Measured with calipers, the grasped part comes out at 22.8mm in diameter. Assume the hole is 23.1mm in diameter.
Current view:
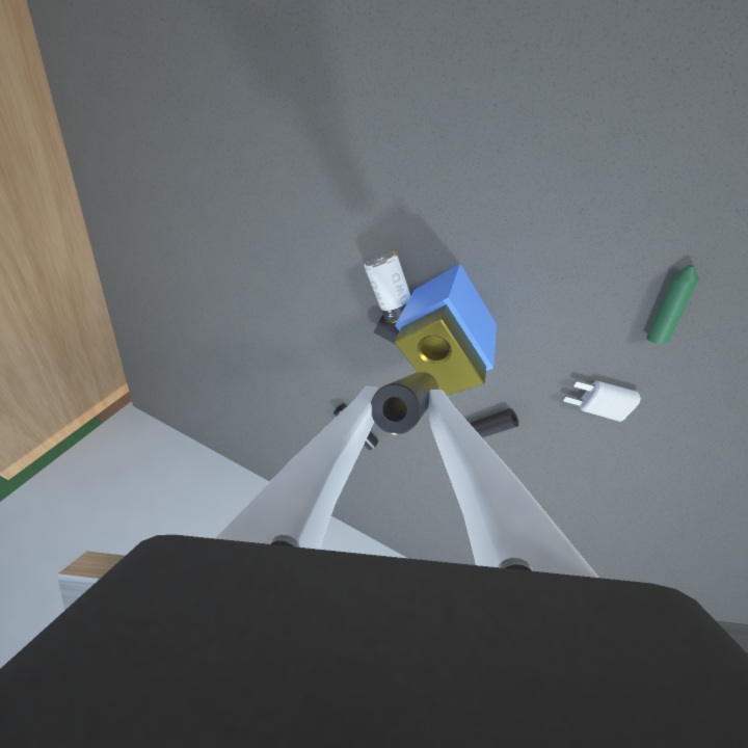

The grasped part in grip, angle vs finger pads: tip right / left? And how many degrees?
right, 11°

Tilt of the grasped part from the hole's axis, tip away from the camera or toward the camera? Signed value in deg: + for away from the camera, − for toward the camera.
+34

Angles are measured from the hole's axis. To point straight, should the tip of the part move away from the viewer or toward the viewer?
toward
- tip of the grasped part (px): (421, 388)
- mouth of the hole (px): (434, 350)
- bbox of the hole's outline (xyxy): [419, 337, 448, 362]
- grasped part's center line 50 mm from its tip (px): (408, 398)
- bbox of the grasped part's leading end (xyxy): [405, 371, 438, 404]
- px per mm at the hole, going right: 1.3
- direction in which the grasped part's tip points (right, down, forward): [0.29, -0.05, 0.96]
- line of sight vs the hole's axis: 36°
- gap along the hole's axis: 43.4 mm
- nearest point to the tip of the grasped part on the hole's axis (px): (422, 385)
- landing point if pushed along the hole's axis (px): (433, 352)
